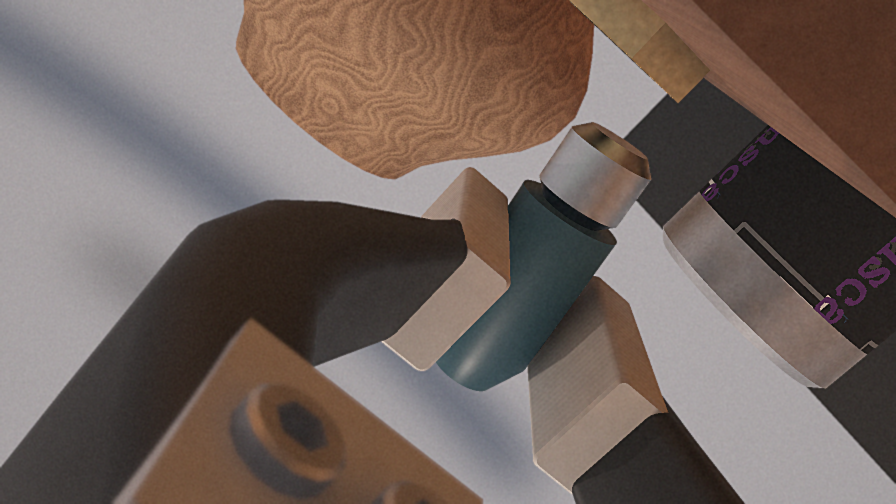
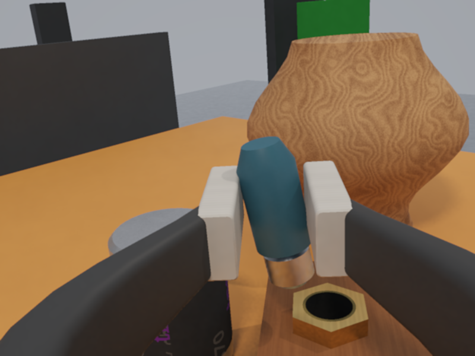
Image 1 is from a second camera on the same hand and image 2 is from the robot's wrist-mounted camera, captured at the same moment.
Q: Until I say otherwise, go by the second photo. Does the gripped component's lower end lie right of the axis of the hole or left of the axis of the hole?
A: Left

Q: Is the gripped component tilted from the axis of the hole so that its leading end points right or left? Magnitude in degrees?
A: Right, 10°

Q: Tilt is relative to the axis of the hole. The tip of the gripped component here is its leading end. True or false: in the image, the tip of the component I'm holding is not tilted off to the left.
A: True
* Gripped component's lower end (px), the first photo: (619, 140)
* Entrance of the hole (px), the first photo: (613, 42)
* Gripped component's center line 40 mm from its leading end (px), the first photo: (486, 332)
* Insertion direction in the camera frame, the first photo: [0.66, -0.70, -0.29]
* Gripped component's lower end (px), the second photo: (292, 279)
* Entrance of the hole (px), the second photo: (329, 305)
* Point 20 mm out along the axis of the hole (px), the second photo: (328, 252)
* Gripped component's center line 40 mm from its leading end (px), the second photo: (266, 168)
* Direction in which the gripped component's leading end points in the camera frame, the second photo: [0.24, 0.91, 0.33]
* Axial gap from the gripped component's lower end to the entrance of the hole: 10.2 mm
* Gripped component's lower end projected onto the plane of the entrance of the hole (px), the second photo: (293, 305)
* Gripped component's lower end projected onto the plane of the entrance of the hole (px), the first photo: (666, 92)
